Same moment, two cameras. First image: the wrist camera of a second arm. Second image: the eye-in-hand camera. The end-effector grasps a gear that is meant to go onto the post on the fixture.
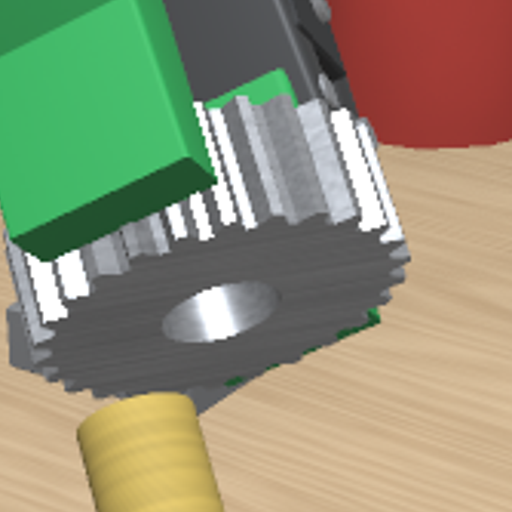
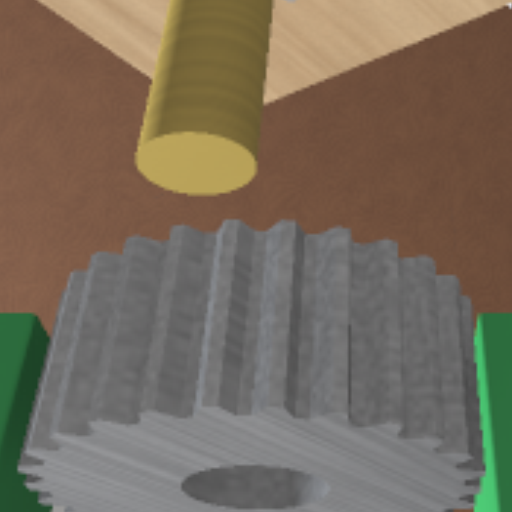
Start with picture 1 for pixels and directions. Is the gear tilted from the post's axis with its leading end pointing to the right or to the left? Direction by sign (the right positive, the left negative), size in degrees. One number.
0
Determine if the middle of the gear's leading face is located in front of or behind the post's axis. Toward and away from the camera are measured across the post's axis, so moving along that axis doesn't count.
behind
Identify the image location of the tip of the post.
(135, 420)
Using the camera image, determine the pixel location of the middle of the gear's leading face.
(221, 312)
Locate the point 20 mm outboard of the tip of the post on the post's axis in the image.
(89, 256)
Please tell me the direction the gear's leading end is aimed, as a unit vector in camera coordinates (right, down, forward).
[0.22, 0.89, -0.39]
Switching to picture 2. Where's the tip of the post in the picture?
(196, 164)
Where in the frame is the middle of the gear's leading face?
(269, 317)
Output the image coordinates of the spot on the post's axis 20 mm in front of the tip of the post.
(162, 379)
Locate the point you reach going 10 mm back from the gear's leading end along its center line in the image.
(259, 432)
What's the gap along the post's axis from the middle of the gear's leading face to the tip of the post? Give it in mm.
11 mm
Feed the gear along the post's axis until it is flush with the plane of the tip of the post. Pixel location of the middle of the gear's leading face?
(277, 210)
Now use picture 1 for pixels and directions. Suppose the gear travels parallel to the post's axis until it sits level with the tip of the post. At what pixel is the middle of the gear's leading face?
(248, 404)
